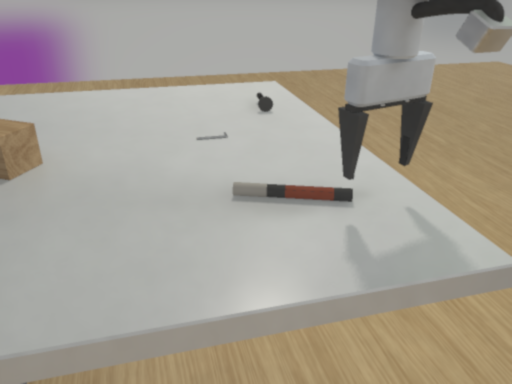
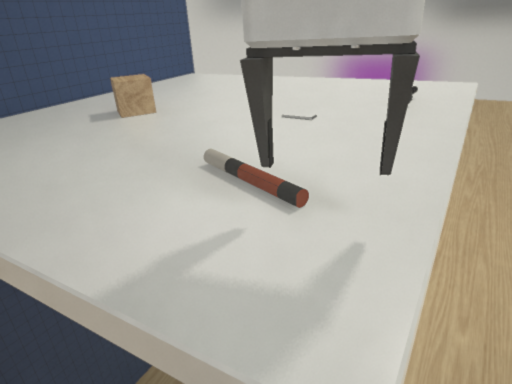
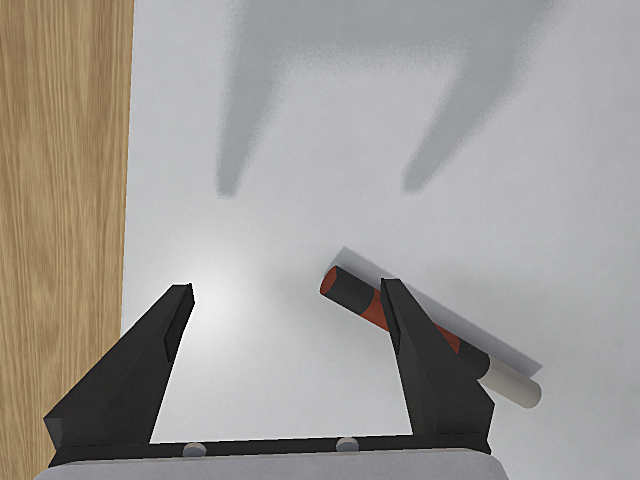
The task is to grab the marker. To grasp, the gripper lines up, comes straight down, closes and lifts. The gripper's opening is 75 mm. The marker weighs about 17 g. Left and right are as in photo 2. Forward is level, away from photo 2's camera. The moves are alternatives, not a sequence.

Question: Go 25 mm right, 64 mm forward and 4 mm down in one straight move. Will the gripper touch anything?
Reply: No

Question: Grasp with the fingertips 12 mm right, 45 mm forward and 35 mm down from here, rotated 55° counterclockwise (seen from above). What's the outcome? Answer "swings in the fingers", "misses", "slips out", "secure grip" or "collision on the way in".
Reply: collision on the way in

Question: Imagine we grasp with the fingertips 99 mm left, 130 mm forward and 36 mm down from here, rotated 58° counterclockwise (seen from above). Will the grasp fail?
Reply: No

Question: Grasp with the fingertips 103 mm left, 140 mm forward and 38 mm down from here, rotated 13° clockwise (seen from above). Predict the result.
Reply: A finger catches its edge, and pushes it aside.

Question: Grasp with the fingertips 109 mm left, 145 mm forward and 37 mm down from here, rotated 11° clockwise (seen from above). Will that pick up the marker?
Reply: No

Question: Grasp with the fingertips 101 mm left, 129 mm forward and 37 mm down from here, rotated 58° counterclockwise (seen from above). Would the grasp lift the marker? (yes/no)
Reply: yes

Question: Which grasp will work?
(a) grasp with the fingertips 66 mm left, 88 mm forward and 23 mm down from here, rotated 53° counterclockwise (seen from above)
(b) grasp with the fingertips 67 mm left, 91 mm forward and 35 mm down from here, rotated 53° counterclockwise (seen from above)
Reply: (b)

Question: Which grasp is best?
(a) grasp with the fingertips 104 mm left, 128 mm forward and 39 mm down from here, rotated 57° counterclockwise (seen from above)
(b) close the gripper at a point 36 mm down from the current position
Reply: (a)

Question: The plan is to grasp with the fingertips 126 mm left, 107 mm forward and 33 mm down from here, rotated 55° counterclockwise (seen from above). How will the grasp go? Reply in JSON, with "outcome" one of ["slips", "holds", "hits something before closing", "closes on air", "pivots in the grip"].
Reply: {"outcome": "hits something before closing"}
